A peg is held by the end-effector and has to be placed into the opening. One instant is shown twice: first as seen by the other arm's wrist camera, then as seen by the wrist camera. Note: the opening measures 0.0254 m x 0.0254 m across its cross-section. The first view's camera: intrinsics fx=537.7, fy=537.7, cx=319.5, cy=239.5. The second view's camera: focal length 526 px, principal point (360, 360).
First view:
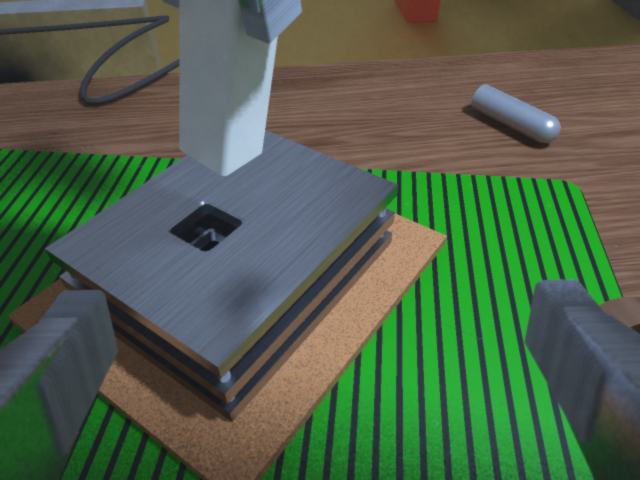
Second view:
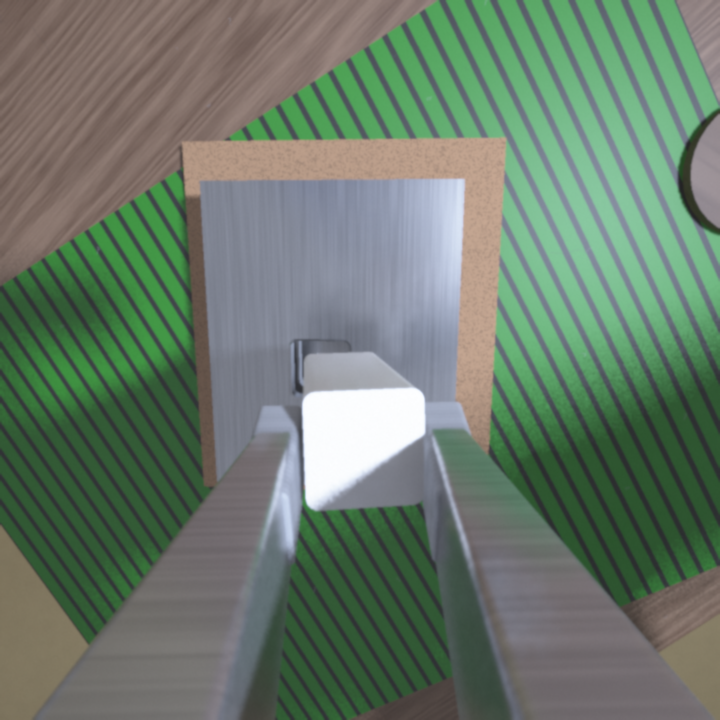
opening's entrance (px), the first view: (205, 224)

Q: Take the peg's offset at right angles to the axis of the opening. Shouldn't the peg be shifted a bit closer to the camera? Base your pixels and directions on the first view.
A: No
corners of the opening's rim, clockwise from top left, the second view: (290, 341), (349, 342), (349, 399), (291, 398)
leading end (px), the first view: (221, 149)
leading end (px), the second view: (341, 388)

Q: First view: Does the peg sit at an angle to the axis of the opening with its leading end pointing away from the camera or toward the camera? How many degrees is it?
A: 4° away
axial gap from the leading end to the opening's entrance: 45.5 mm
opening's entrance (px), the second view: (319, 370)
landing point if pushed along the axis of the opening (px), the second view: (352, 361)
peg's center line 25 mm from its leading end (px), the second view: (347, 403)
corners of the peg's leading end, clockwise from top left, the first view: (176, 147), (219, 124), (264, 151), (224, 177)
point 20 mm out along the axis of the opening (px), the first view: (198, 191)
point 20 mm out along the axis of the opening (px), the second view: (312, 381)

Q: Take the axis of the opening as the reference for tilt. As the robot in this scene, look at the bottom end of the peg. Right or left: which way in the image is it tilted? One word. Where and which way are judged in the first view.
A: left

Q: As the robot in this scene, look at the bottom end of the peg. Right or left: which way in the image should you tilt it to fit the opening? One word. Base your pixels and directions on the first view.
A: right
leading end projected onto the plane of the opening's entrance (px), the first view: (234, 231)

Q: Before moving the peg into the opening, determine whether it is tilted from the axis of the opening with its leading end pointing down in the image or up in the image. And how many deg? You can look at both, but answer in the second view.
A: 5° down

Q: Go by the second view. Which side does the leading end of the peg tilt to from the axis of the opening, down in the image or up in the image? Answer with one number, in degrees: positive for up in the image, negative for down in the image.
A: -5
